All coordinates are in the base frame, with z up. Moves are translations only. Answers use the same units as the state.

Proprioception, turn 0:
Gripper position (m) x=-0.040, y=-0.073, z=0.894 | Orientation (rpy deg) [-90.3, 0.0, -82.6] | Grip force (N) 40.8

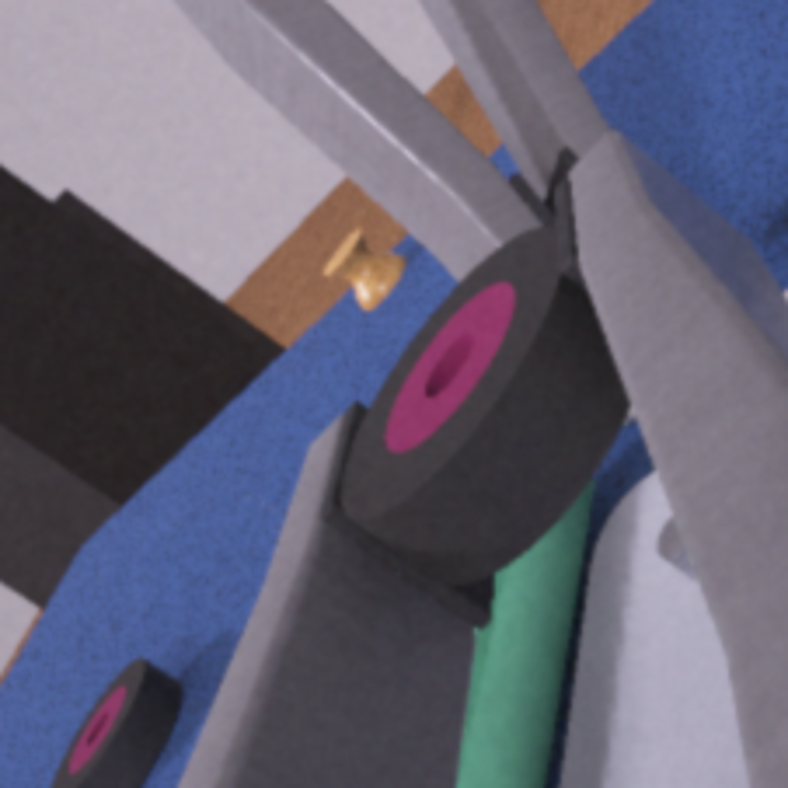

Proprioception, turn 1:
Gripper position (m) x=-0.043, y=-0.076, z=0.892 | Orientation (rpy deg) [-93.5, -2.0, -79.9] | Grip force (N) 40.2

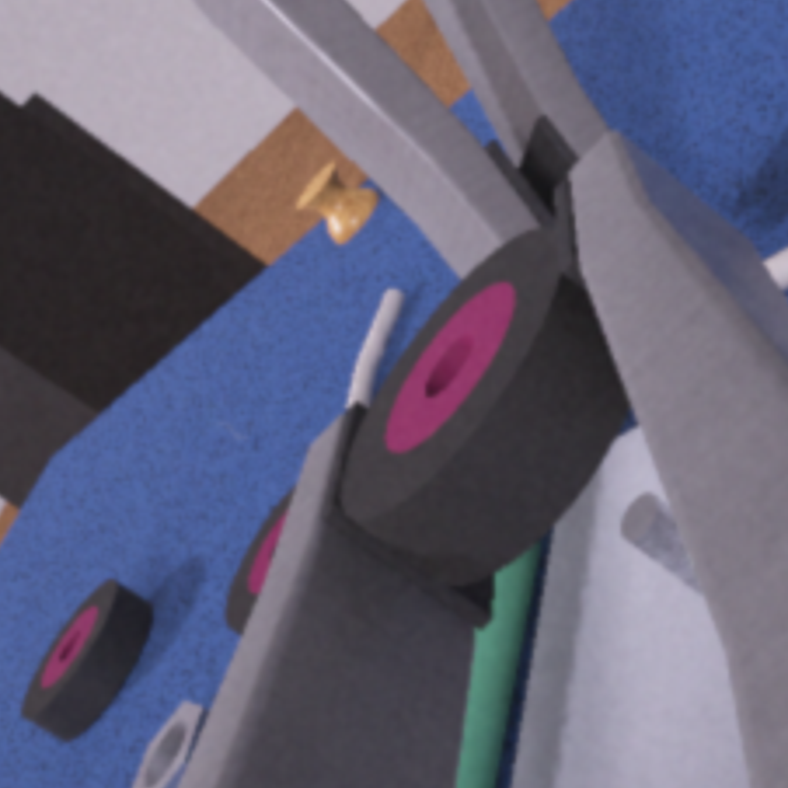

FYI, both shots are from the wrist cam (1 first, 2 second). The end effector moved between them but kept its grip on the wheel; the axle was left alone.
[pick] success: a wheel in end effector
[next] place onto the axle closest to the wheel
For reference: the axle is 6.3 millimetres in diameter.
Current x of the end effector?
-0.043 m

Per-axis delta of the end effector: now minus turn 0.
x=-0.003, y=-0.003, z=-0.002

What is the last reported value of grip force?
40.2 N

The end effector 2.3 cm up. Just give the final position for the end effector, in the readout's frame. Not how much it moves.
x=-0.043, y=-0.076, z=0.915
